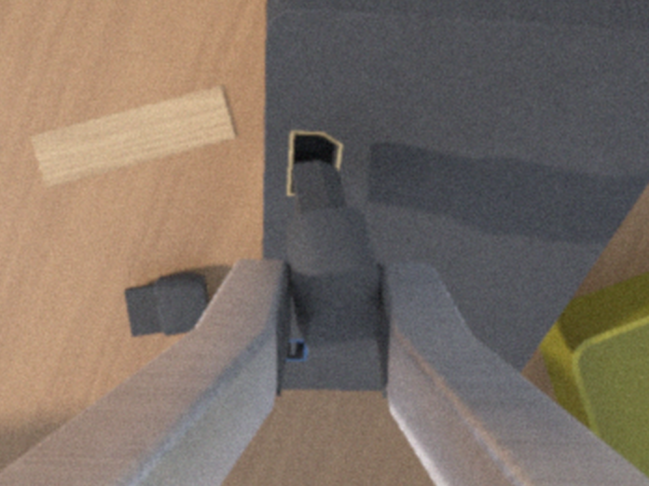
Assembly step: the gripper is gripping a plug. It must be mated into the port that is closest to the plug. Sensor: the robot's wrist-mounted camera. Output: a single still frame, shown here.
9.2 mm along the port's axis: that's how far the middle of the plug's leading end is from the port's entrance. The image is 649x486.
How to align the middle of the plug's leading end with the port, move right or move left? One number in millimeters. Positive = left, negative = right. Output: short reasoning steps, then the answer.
Leading end at (315, 191), port at (314, 165)
Gap along the axis ≈ 9.2 mm
Pushed straight in, it lands at (315, 156)
Its miss has a component of 1.6 px right
Scale that way ≈ 4.83 px/mm
Offset = 1.6 / 4.83 = 0.3 mm
Answer: 0.3
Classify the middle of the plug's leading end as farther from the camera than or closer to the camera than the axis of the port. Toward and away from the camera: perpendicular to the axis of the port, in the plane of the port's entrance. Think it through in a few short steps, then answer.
Leading end at (315, 191), port at (314, 165)
Gap along the axis ≈ 9.2 mm
Pushed straight in, it lands at (315, 156)
Its miss has a component of 9.3 px closer to the camera
Scale that way ≈ 3.11 px/mm
Offset = 9.3 / 3.11 = 3.0 mm
Answer: Closer
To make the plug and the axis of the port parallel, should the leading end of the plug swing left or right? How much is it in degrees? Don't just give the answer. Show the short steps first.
Leading end at (315, 191)
30 mm back along its center line: (342, 328)
If it were straight, that would be at (316, 331)
The difference has a component of 25.9 px right
At about 5.9 px/mm, that's 25.9 / 5.9 = 4.4 mm
Its tail end leans asin(4.4 / 30) = 8° that way, so its leading end points left
Answer: Right, 8°
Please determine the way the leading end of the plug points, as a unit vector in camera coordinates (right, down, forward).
[-0.17, -0.74, 0.65]
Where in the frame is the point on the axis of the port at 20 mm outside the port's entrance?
(314, 246)
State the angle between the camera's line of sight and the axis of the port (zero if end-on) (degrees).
50°
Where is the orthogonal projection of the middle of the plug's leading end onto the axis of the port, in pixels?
(314, 200)
